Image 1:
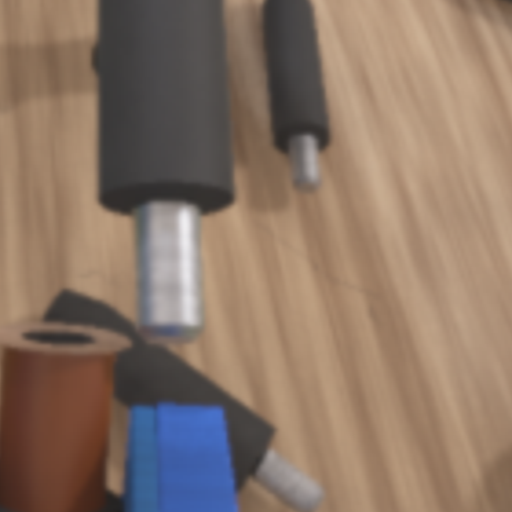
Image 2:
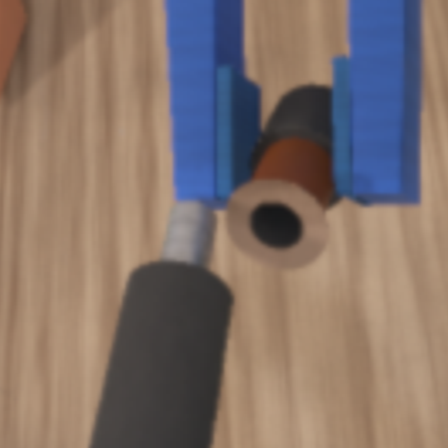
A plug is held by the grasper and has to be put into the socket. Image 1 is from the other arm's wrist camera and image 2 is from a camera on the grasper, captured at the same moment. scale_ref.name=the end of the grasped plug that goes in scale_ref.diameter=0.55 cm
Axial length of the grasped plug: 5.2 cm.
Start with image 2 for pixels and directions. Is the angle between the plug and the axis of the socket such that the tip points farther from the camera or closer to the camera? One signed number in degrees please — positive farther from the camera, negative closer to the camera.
-15
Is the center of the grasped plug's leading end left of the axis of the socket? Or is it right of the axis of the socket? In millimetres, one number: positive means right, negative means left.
-9
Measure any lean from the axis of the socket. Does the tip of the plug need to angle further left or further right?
Further right
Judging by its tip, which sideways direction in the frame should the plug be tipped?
Right
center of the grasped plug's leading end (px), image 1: (170, 340)
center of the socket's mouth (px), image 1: (58, 338)
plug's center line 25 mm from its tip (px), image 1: (161, 44)
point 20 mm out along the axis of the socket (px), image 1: (75, 86)
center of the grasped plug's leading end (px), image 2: (194, 211)
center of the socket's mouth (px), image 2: (276, 225)
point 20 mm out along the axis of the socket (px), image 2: (228, 336)
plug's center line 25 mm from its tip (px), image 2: (156, 413)
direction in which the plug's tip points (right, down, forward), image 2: [0.20, -0.68, 0.71]
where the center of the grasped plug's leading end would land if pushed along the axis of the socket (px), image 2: (196, 207)
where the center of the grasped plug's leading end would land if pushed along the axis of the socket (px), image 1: (169, 351)
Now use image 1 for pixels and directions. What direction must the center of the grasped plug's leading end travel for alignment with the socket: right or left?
left
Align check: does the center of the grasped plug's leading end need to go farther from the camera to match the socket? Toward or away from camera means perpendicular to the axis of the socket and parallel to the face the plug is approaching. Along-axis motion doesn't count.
yes
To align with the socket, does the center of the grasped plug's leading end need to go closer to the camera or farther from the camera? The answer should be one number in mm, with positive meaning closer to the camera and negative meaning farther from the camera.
-2
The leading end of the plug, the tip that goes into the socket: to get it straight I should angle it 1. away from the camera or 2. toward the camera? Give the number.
1
